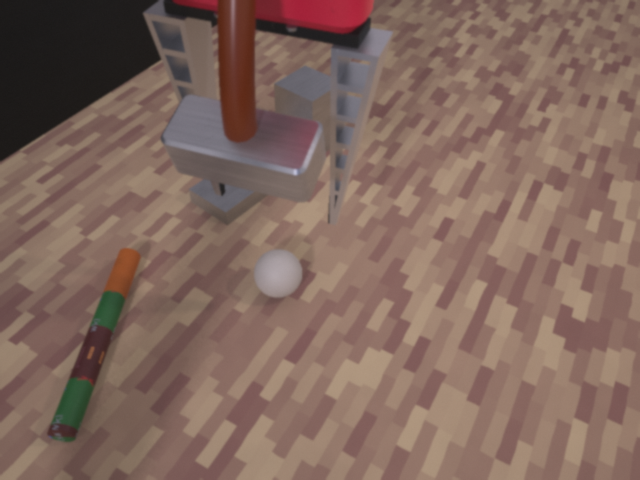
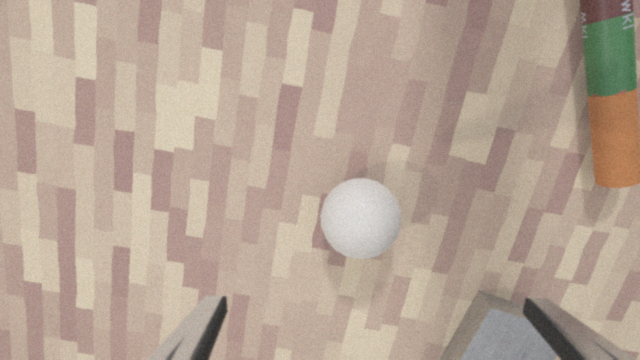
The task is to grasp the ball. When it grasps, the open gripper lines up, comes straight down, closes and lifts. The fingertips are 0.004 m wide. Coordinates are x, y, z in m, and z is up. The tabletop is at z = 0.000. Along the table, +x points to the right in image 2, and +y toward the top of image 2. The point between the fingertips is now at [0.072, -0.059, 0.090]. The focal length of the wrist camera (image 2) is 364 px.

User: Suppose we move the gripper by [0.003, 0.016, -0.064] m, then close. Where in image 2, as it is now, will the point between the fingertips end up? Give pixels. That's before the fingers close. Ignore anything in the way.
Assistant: [360, 167]

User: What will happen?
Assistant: The fingers miss it, and close on air.
